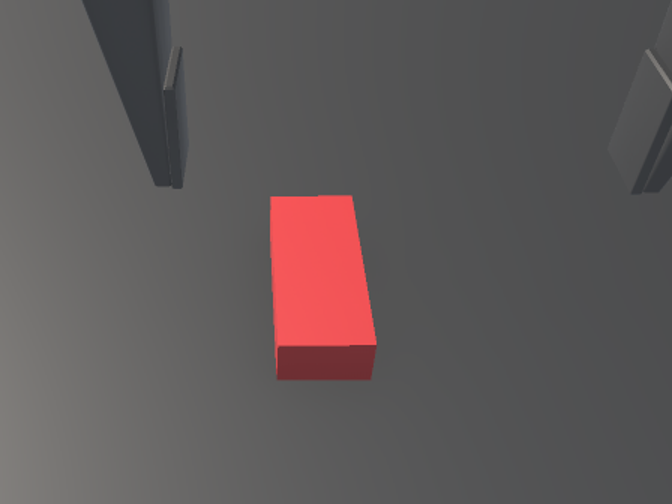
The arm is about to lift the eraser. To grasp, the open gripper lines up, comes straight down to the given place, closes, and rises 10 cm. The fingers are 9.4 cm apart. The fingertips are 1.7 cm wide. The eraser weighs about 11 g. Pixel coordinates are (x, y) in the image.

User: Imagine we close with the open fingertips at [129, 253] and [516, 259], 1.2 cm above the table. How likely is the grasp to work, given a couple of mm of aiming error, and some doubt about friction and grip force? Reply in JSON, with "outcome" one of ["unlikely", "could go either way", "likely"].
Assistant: {"outcome": "could go either way"}
